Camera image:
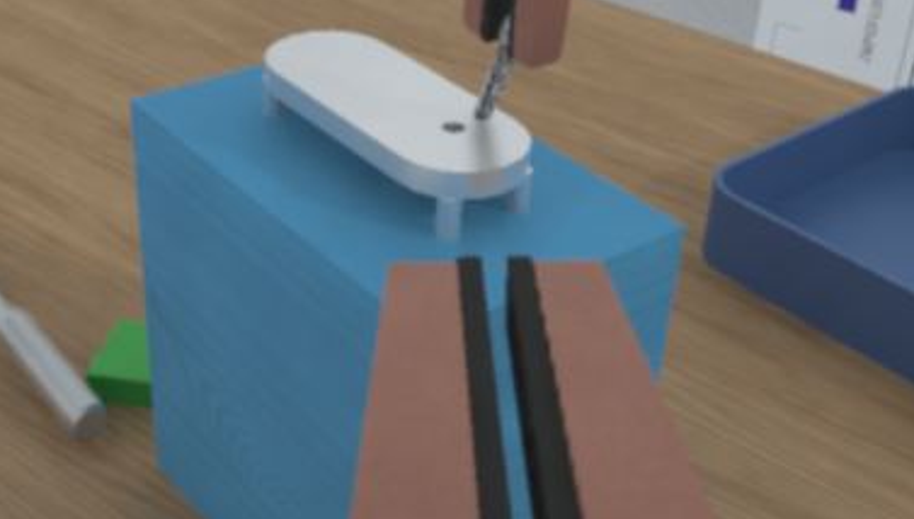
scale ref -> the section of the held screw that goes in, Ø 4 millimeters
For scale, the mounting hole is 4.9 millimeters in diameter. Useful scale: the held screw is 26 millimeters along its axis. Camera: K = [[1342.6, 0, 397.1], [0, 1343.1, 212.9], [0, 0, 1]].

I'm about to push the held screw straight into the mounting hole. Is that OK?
No. Tilt the held screw's tail end 13° left and 18° away from the camera, pivoting on its tip. Shift the held screw 5.5 mm left and 4.1 mm towards the camera. Then push it straight in.

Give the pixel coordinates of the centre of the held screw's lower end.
[481, 116]

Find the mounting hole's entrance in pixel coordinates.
[453, 127]

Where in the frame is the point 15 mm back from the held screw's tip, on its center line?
[502, 65]

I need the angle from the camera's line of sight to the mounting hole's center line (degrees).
63°

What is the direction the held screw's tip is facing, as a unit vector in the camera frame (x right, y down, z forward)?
[-0.23, 0.63, 0.74]

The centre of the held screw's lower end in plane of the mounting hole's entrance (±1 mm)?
Yes

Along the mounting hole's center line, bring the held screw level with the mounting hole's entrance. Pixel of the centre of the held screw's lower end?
[480, 119]

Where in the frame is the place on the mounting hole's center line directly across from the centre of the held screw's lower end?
[453, 123]
